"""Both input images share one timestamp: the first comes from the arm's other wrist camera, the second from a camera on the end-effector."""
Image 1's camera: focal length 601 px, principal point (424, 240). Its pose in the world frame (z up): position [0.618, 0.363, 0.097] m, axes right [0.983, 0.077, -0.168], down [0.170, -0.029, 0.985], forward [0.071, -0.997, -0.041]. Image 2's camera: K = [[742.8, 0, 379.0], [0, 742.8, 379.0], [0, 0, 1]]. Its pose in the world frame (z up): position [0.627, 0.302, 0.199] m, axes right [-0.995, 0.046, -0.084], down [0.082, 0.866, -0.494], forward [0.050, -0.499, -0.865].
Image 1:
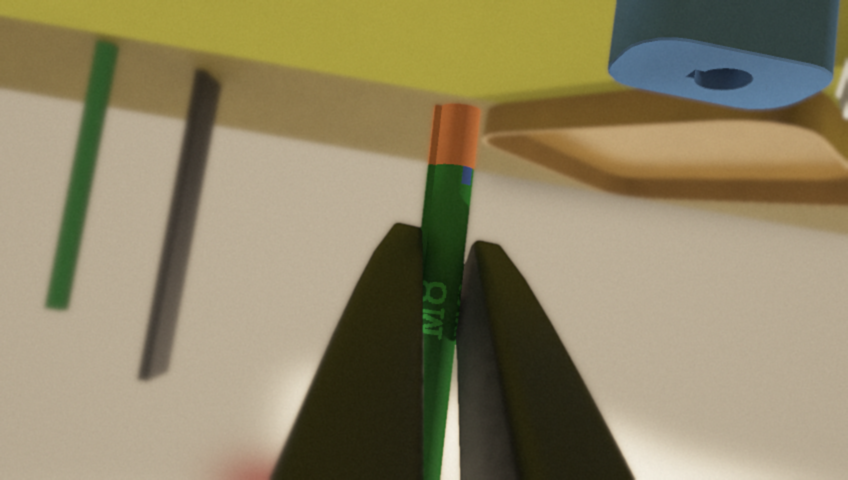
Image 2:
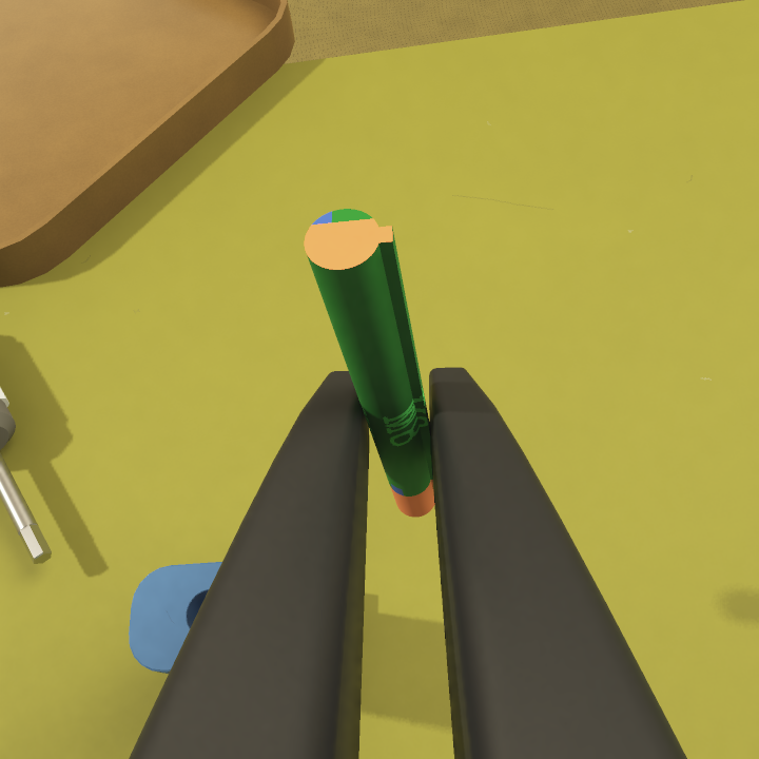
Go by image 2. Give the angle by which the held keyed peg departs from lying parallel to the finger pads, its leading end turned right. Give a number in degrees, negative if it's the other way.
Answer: 5.5

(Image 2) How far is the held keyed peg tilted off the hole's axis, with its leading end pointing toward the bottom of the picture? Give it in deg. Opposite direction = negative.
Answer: 3.5

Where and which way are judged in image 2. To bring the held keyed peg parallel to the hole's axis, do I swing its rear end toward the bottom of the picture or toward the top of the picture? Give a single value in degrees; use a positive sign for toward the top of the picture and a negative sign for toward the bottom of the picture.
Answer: -3.5

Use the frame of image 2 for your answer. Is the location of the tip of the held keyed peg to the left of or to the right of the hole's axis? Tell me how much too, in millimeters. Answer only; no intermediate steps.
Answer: right, 39.8 mm

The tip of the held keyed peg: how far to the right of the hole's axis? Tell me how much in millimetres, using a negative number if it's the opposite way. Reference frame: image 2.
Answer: 39.8
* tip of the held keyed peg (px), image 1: (460, 109)
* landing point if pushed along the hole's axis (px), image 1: (466, 73)
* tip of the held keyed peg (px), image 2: (415, 497)
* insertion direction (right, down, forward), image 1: [0.16, -0.98, 0.12]
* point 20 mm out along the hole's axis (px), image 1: (710, 196)

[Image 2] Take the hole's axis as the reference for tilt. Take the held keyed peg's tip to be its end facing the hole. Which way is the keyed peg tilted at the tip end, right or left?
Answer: Right

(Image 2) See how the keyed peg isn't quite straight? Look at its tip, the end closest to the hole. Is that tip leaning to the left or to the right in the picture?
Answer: Right
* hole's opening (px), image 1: (722, 79)
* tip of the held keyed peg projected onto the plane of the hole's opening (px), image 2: (417, 507)
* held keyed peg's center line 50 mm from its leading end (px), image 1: (431, 374)
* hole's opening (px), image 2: (209, 613)
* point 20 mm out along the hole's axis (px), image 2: (174, 596)

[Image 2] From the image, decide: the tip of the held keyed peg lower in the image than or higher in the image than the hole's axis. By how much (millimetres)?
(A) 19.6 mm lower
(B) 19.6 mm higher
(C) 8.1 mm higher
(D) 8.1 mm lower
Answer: B

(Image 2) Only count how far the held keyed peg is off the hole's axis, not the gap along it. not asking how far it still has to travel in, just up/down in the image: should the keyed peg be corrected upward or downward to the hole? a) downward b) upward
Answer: a

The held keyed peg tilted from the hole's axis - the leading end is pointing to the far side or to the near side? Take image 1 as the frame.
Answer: near side

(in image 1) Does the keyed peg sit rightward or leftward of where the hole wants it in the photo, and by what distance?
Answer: Leftward, 44.1 mm

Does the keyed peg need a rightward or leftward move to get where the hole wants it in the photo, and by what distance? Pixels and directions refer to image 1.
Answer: Rightward, 44.1 mm
